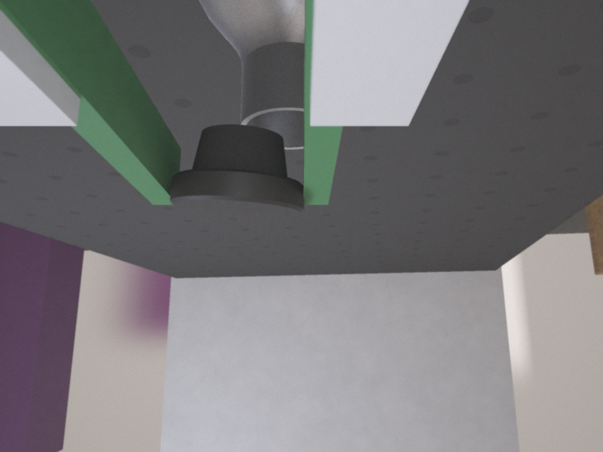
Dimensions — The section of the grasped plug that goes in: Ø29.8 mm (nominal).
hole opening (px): (289, 130)
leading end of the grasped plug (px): (242, 136)
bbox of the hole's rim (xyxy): [245, 110, 332, 147]
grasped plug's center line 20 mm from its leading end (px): (238, 198)
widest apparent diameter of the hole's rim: 87 px
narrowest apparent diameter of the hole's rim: 37 px
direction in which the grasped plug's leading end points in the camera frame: [0.05, -0.99, 0.10]
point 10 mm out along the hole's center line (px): (288, 157)
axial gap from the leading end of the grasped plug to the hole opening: 8.4 mm
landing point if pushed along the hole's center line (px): (243, 112)
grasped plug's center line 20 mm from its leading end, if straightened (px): (241, 196)
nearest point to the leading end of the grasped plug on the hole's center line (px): (289, 152)

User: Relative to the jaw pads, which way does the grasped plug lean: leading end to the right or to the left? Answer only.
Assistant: right

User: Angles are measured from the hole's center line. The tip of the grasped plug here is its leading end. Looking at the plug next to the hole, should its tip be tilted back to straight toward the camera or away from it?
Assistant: Its tip should be tilted back away from the camera.

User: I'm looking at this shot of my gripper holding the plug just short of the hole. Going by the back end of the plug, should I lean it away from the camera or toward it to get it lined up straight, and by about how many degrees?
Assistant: Toward the camera, 8°

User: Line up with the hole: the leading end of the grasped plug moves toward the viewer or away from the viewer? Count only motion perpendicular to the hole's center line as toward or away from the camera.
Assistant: away

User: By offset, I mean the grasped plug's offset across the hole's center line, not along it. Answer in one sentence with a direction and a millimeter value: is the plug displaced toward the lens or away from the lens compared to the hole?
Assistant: It is displaced 12.3 mm toward the lens.

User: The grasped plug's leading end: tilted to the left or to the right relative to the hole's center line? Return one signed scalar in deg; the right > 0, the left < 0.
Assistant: 3

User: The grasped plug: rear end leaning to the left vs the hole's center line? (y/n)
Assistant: yes
